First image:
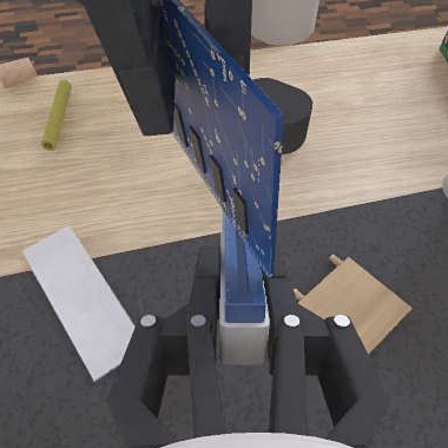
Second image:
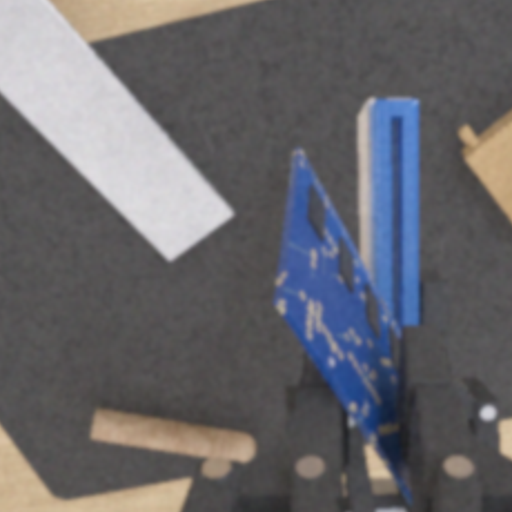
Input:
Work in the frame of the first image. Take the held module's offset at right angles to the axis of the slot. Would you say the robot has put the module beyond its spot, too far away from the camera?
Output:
No

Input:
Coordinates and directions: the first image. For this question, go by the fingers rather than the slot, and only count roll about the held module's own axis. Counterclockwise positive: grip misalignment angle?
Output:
+26°

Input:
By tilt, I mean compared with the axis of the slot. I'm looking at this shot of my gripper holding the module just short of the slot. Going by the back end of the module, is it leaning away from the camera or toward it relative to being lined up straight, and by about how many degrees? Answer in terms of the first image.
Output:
Toward the camera, 30°

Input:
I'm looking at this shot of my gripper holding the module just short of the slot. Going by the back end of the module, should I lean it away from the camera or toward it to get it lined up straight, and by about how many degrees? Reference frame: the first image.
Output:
Away from the camera, 30°

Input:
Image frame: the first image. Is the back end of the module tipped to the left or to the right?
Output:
left

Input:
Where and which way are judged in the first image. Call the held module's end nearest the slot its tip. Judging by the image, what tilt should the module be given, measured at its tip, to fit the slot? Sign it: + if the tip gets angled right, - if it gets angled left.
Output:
-5°

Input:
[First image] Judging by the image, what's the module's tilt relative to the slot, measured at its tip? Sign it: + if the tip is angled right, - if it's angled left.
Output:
5°

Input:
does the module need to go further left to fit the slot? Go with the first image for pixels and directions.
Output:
no

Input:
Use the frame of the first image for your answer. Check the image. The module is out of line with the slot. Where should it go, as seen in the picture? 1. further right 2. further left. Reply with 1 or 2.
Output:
1

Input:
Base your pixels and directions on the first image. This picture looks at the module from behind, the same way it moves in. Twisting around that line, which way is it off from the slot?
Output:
Counterclockwise.
